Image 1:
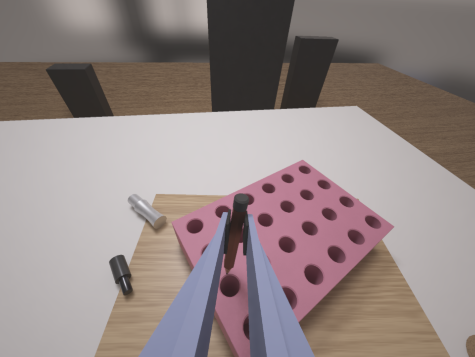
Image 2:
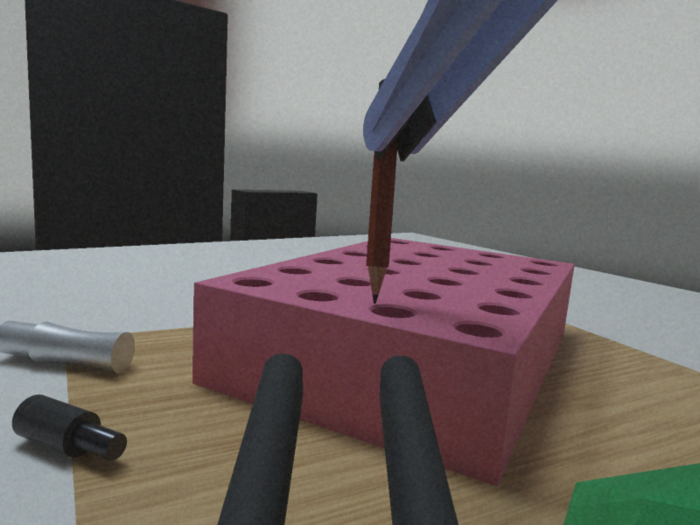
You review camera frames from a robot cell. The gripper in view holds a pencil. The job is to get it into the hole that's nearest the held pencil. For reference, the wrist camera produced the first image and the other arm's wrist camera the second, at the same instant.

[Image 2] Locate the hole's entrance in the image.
(392, 310)
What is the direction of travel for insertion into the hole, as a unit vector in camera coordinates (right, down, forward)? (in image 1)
[-0.05, 0.70, 0.71]
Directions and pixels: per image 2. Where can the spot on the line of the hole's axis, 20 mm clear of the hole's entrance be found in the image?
(397, 262)
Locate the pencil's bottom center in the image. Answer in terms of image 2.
(374, 303)
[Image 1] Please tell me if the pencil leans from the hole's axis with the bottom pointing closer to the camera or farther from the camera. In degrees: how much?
9° closer
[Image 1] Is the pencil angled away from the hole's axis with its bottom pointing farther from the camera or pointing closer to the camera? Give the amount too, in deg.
9° closer
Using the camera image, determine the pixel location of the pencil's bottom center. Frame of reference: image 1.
(226, 273)
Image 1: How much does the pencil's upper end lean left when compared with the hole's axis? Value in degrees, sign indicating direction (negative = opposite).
-5
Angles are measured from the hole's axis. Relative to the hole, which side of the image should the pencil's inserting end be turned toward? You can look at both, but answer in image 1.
Right
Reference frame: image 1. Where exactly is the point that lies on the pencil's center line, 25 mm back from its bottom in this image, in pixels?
(229, 258)
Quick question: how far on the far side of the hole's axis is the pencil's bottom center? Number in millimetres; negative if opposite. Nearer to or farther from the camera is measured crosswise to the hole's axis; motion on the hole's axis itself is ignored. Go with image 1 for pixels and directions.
9
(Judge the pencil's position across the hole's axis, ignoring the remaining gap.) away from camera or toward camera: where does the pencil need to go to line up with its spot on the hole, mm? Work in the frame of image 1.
toward camera, 9 mm
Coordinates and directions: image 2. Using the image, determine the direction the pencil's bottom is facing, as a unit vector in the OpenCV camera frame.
[-0.07, 1.00, 0.01]
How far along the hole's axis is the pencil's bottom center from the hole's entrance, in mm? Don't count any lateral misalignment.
1 mm
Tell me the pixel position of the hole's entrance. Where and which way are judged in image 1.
(229, 285)
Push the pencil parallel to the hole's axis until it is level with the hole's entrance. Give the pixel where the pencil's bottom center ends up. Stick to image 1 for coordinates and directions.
(226, 274)
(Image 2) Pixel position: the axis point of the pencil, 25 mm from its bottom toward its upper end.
(379, 244)
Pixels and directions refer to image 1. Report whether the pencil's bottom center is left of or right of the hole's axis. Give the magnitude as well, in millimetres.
3 mm left
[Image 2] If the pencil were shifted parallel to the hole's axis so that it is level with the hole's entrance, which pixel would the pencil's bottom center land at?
(374, 305)
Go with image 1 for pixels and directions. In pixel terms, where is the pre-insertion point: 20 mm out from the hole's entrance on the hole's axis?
(230, 277)
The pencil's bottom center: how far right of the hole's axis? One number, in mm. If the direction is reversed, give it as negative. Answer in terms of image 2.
-8
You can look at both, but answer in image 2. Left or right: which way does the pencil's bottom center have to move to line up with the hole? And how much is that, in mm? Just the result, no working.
8 mm right
